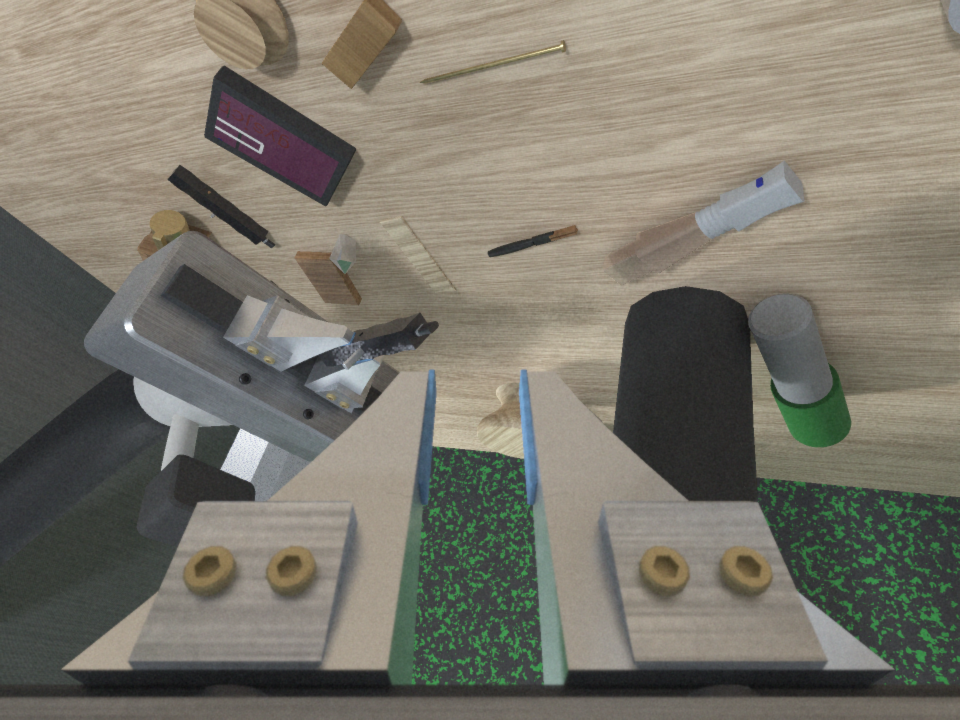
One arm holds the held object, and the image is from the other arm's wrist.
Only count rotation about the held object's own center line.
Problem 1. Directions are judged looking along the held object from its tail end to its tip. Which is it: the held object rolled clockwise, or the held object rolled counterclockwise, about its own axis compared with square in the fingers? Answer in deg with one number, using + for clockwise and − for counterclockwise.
-20

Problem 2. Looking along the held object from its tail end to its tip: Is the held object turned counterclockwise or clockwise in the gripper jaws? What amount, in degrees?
counterclockwise, 20°
